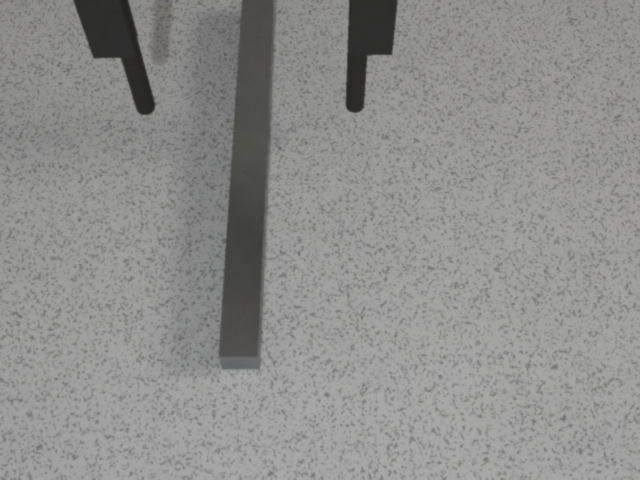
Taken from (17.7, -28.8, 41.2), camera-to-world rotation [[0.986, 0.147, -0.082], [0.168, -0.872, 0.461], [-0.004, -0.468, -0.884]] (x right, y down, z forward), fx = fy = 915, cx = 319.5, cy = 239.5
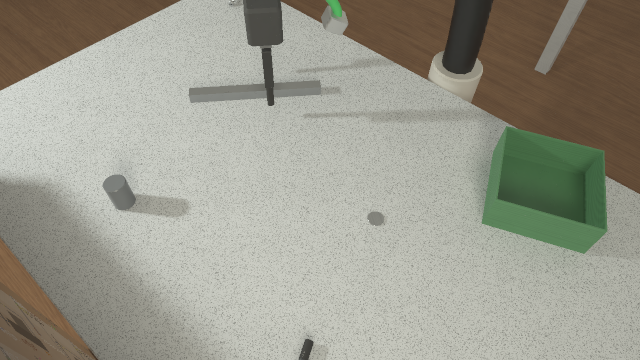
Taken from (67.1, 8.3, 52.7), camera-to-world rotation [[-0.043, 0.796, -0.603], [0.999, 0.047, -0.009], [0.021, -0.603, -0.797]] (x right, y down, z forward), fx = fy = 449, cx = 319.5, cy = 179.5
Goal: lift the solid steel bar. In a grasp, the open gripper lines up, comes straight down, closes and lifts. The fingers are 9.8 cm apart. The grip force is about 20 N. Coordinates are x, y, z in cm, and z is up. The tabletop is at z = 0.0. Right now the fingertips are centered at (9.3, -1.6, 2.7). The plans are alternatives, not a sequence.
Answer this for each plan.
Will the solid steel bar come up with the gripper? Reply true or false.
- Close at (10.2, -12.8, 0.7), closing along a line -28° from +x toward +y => false
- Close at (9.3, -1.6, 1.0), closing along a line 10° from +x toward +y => true
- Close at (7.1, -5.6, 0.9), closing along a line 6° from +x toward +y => true
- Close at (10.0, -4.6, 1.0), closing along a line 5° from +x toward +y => true
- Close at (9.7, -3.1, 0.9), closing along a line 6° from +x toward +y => true
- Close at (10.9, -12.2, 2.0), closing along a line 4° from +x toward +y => false
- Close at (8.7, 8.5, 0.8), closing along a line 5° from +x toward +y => false
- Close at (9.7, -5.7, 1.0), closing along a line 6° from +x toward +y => true
